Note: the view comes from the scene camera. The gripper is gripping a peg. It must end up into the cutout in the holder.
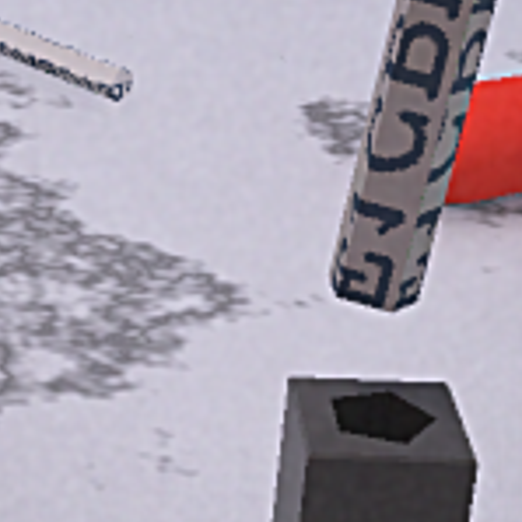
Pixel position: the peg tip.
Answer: [370, 293]

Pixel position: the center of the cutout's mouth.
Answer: [380, 416]

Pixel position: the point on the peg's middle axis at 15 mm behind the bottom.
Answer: [404, 158]

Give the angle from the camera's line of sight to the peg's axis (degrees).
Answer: 71

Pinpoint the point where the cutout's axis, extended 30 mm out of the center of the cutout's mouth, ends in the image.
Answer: [417, 144]

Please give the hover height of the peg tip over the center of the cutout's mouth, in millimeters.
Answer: 9.6

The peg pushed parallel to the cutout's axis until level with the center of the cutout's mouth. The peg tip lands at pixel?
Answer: [360, 375]

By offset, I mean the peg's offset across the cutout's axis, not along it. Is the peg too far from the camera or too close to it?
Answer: Too far from the camera, by 8.5 mm.

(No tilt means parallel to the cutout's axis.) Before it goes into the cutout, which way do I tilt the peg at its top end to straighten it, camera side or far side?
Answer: Camera side

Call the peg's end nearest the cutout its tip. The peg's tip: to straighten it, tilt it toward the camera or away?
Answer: Away, by 6°.
